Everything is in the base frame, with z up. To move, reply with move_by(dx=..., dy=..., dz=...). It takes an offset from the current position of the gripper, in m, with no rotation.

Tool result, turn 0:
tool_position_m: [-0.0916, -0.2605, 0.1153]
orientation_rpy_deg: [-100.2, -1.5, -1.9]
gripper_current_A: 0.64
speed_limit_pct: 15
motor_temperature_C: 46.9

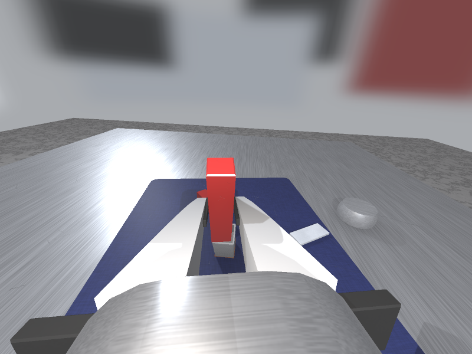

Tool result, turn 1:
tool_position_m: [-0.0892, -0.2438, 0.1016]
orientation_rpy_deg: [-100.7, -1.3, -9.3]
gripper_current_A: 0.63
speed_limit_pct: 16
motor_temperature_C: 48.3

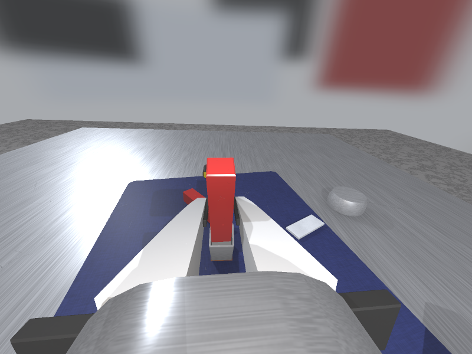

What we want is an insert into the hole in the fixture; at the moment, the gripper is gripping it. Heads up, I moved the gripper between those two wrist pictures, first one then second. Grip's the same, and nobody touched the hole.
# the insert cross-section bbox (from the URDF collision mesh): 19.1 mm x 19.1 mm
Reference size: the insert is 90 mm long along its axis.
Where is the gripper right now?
[-0.0892, -0.2438, 0.1016]

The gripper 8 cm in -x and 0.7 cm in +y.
move_by(dx=-0.0800, dy=0.0070, dz=0.0000)

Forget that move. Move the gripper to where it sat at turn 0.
move_by(dx=-0.0024, dy=-0.0167, dz=0.0137)
